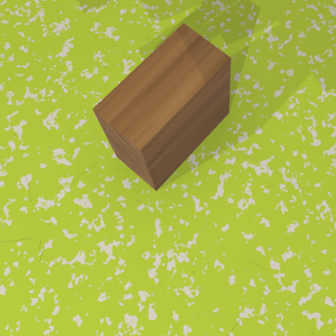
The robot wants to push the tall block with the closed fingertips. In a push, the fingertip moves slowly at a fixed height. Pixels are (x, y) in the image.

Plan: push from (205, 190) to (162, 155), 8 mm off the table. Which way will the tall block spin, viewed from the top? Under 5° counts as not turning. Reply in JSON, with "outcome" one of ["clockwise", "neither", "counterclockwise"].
{"outcome": "clockwise"}
